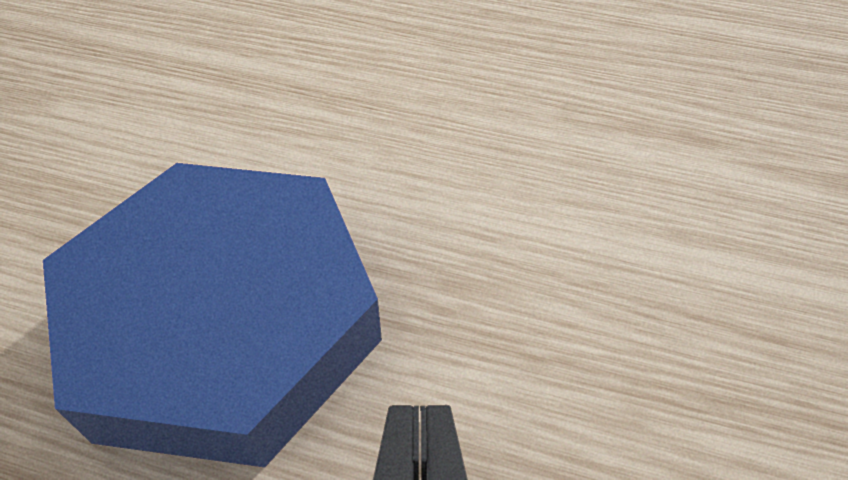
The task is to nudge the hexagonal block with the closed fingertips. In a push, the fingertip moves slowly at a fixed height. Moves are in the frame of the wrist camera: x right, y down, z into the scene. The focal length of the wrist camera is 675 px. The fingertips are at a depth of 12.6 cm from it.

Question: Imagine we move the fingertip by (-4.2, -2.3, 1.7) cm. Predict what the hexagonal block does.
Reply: It slides along with almost no turn.

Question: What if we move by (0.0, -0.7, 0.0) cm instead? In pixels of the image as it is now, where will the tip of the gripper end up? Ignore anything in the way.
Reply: (419, 390)

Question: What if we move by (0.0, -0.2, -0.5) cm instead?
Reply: (419, 425)
